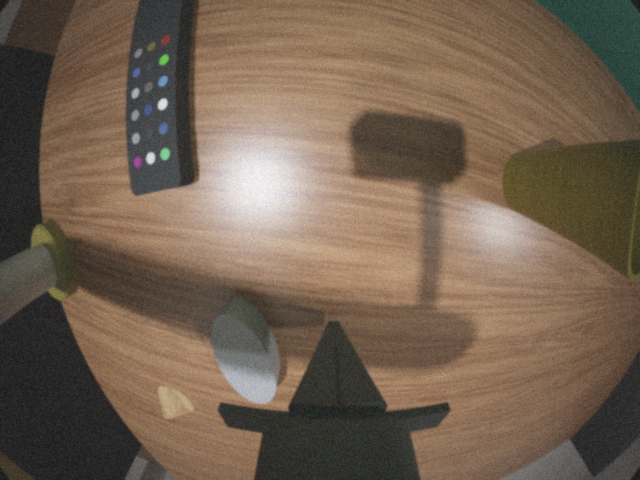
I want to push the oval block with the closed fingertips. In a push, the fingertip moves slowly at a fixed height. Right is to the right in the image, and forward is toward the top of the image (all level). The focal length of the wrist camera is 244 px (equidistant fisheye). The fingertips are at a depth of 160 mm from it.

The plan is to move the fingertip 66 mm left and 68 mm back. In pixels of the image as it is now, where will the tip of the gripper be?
(254, 383)

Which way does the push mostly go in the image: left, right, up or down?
left

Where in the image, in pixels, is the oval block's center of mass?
(248, 356)

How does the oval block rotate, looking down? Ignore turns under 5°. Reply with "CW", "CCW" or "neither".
CW
